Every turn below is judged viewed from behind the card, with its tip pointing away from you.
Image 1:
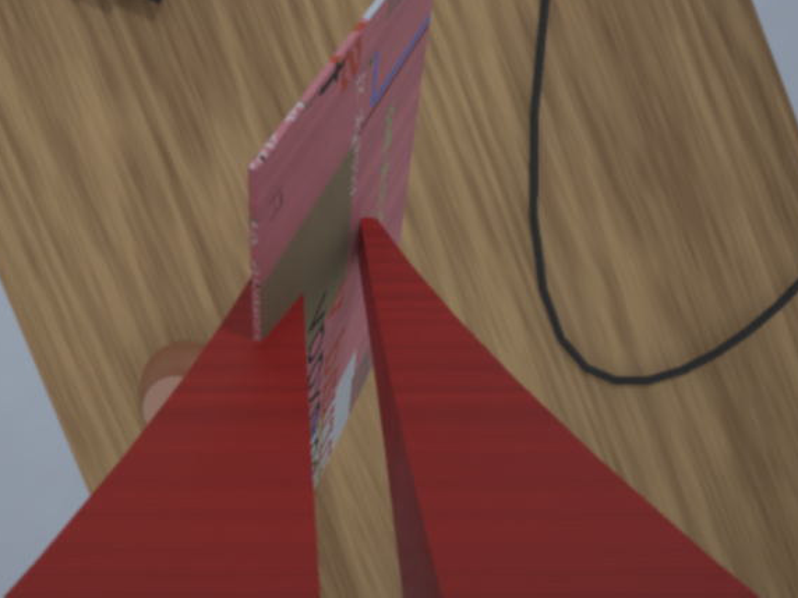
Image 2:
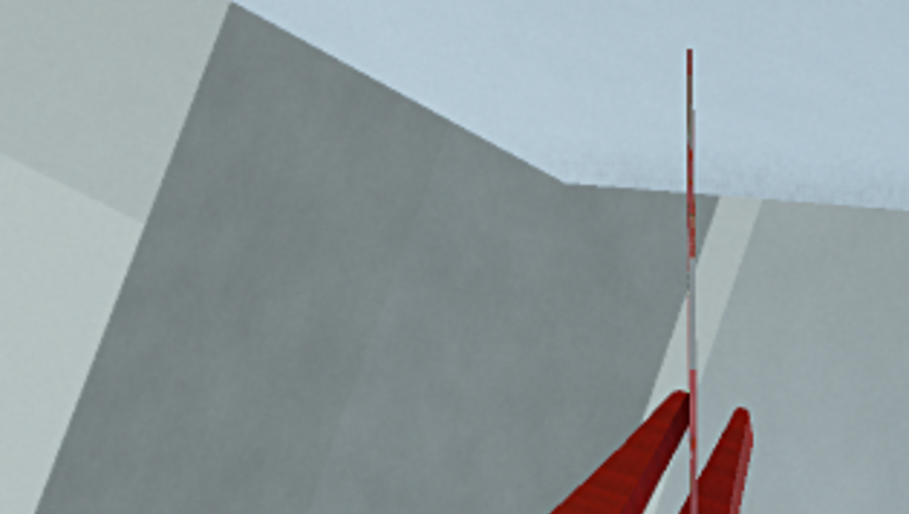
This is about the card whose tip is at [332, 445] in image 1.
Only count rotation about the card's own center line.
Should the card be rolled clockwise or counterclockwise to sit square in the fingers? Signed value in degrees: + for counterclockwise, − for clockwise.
25
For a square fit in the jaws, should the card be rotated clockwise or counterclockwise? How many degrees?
25° counterclockwise
